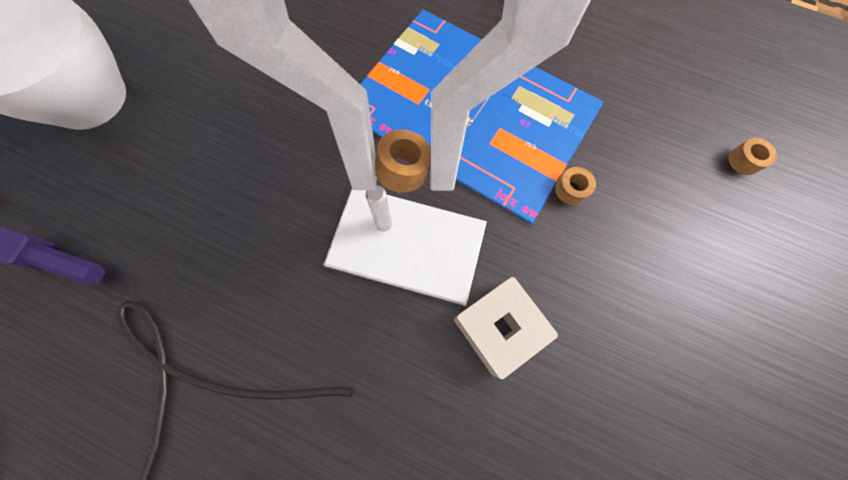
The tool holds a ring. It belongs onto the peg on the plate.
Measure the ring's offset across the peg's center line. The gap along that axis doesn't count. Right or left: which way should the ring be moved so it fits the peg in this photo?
left

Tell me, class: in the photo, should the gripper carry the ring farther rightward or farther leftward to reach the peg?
It should carry it farther leftward.

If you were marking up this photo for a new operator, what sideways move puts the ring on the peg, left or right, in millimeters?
Left, 9.3 mm

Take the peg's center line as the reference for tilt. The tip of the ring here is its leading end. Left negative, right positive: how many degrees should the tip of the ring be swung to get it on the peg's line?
13°

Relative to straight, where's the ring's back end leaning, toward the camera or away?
It's leaning away from the camera.

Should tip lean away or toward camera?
away

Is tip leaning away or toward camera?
toward

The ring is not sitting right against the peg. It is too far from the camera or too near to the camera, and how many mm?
Too near to the camera, by 4.7 mm.
